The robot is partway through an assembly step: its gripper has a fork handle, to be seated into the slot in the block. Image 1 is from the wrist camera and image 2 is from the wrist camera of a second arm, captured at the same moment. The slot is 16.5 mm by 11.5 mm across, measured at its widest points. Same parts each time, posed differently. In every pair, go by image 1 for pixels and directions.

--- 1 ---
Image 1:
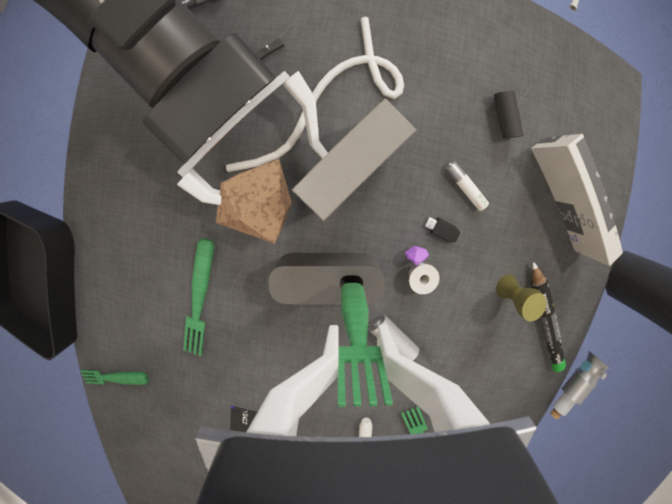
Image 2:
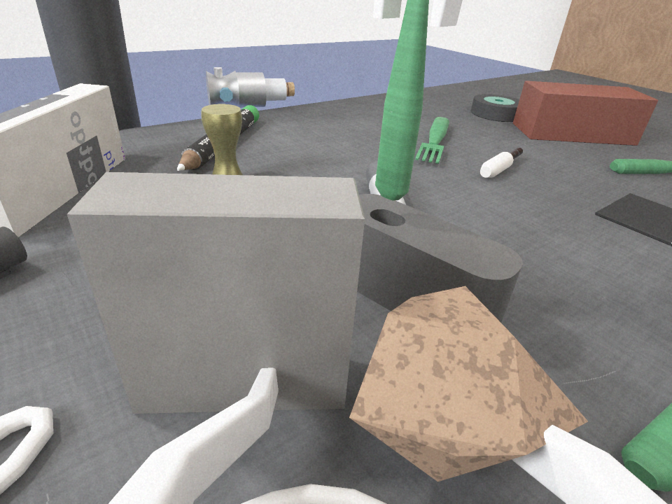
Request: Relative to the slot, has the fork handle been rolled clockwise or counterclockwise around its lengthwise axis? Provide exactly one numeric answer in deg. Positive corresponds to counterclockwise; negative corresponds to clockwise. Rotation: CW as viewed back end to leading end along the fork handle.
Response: 0
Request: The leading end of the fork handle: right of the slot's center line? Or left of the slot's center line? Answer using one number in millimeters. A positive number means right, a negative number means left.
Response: 0
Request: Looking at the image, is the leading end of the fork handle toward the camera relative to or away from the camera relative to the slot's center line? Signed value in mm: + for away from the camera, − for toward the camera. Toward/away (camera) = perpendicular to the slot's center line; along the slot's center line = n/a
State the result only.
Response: 0
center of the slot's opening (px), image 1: [351, 283]
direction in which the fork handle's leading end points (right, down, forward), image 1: [0.01, -0.24, 0.97]

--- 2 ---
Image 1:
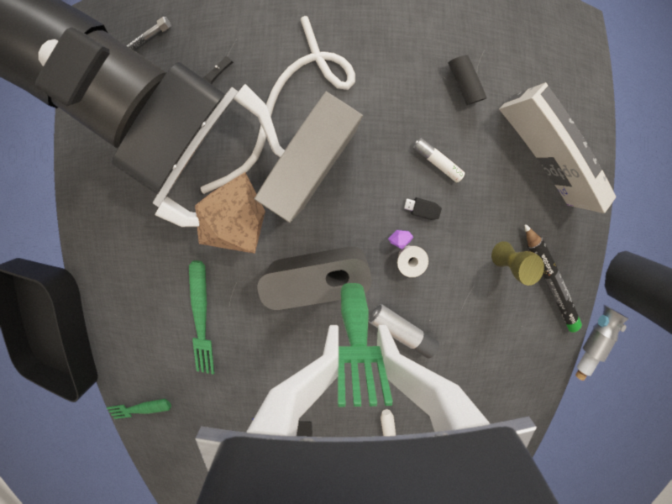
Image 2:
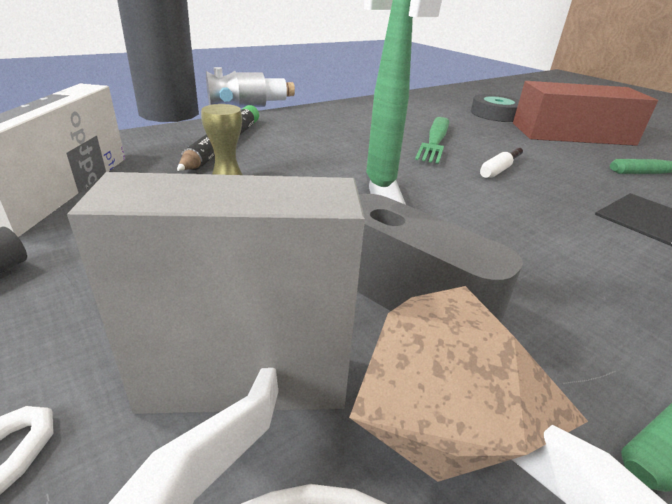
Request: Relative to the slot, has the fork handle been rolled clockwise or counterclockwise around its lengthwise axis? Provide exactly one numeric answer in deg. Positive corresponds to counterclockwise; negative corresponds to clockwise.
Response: -11
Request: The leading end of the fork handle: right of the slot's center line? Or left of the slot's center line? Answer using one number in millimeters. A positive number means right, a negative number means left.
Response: +9
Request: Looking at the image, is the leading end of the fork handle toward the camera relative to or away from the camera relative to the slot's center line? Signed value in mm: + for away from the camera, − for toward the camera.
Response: +4
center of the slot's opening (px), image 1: [337, 278]
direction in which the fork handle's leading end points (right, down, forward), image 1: [0.01, -0.24, 0.97]

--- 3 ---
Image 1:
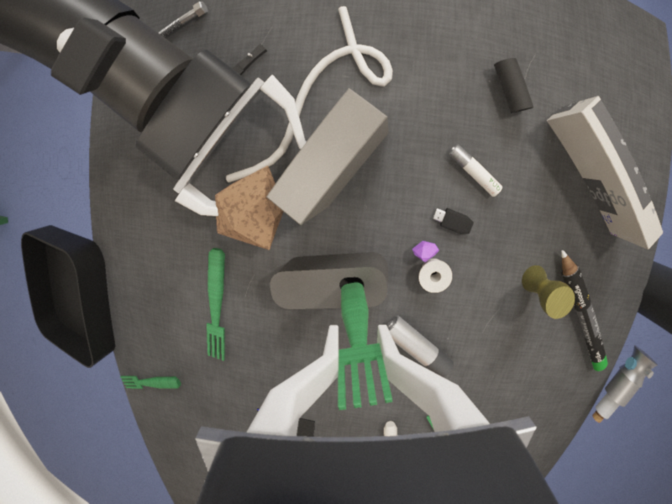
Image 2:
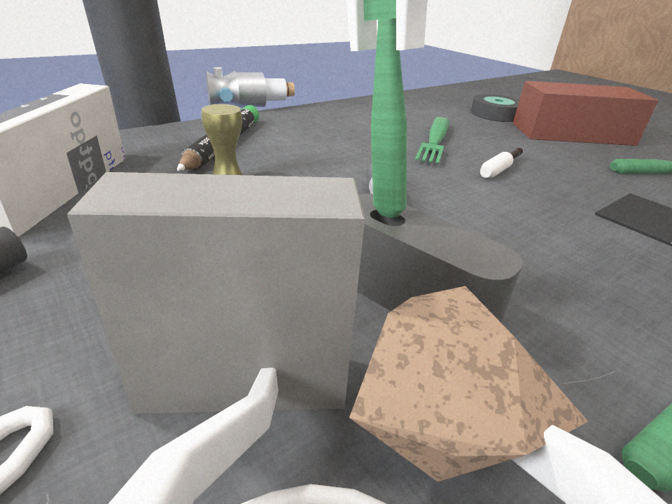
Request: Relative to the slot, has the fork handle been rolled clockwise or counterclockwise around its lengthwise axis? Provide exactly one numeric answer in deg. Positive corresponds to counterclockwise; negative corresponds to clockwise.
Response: +4
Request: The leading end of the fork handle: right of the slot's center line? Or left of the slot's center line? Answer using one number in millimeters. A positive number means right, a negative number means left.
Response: +1
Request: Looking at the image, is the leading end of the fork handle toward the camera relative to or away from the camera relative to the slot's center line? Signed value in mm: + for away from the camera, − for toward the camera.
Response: +2
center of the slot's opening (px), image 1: [351, 285]
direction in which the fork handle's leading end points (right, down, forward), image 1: [0.01, -0.24, 0.97]

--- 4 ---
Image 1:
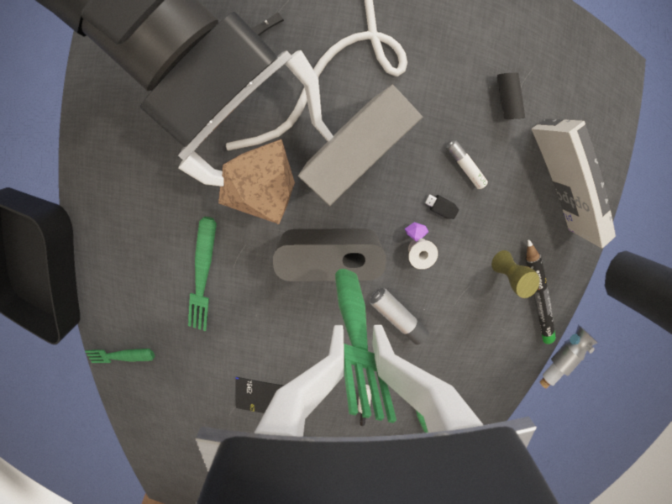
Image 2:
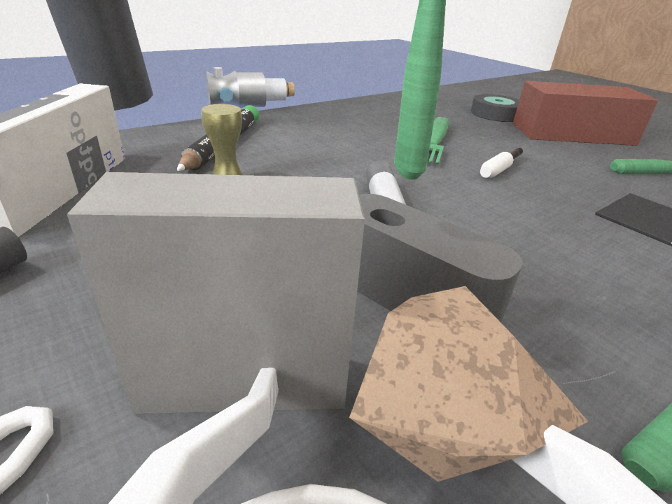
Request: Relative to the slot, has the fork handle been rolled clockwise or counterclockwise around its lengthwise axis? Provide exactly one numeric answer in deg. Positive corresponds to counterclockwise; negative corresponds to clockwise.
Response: -25
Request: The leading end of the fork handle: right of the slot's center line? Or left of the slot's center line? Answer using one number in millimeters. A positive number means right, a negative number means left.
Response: -7
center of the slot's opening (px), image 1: [353, 260]
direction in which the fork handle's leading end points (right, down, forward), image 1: [-0.06, -0.39, 0.92]
